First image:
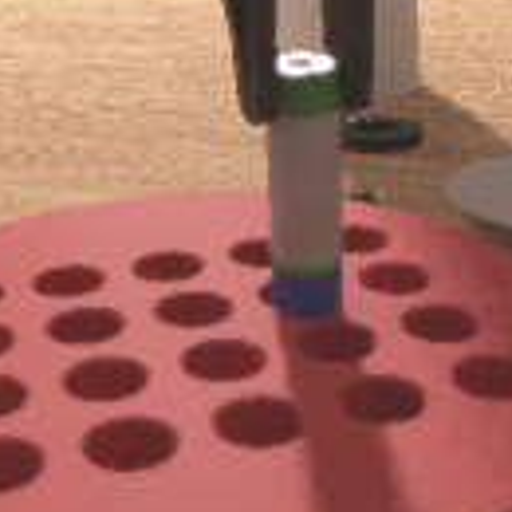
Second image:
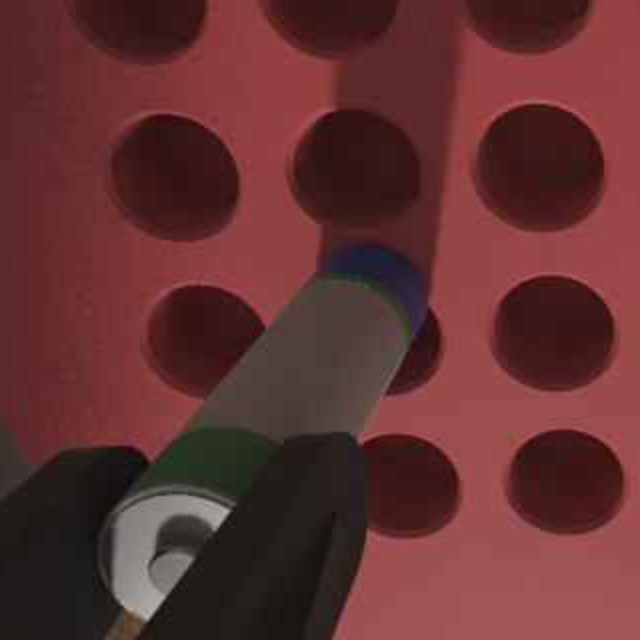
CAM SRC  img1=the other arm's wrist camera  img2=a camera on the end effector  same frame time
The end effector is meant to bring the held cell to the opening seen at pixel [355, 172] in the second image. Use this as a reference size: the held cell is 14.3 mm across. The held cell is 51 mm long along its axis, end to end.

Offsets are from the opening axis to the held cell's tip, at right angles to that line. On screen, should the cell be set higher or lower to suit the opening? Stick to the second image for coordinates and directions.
higher
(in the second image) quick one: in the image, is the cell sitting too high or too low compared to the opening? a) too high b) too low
b
